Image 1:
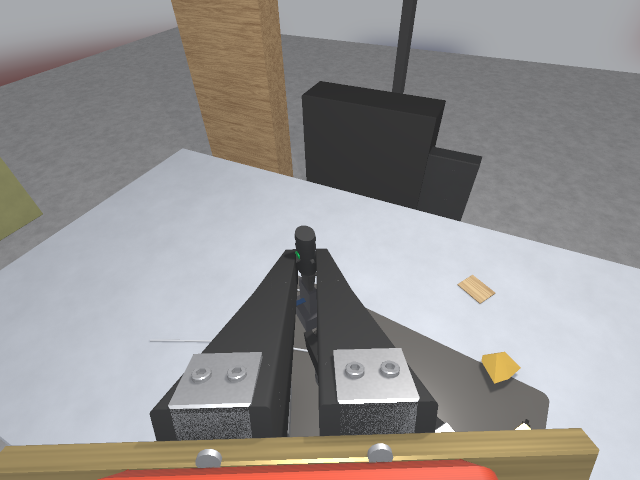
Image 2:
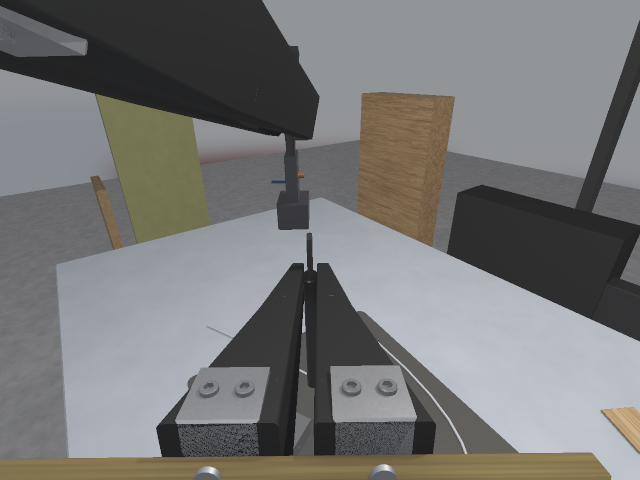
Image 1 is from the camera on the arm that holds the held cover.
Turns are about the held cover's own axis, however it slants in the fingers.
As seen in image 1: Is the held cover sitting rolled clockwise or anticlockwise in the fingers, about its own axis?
Anticlockwise
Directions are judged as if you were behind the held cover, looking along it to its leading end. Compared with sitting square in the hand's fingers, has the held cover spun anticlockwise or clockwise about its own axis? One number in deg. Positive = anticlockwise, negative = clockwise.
27
